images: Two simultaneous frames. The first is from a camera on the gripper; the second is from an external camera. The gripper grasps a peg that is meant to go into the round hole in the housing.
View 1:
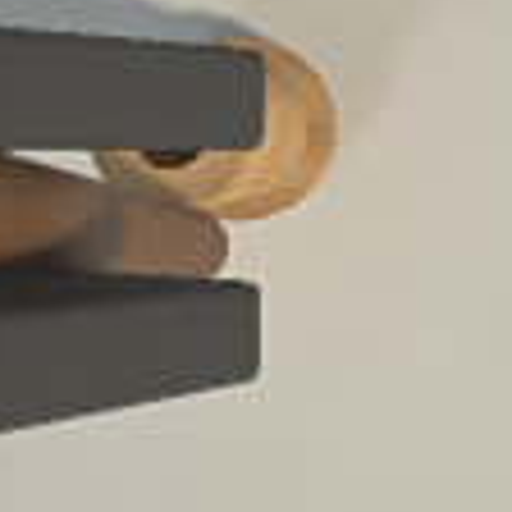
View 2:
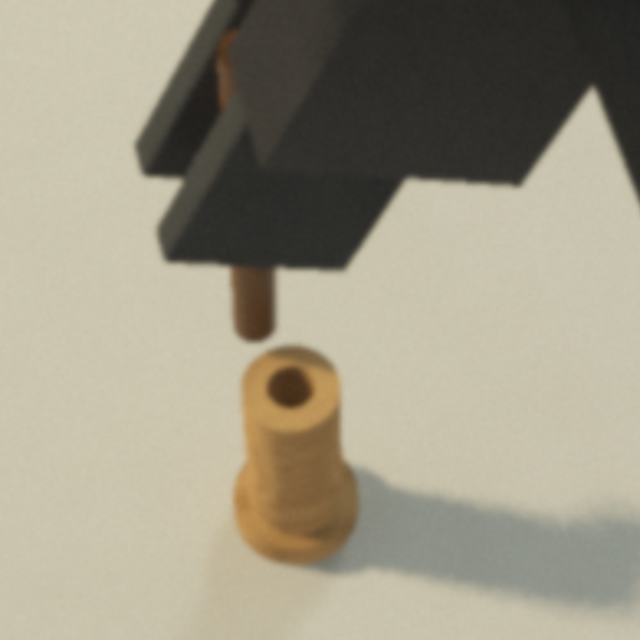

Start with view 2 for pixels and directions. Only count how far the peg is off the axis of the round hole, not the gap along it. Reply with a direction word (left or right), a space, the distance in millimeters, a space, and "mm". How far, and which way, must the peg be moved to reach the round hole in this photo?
right 4 mm
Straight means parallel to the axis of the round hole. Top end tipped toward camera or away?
toward
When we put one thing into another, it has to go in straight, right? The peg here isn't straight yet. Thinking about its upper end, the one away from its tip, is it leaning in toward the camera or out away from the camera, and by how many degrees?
In toward the camera, 6 degrees.
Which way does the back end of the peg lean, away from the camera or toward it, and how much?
Toward the camera, 6 degrees.
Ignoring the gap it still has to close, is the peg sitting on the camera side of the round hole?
No
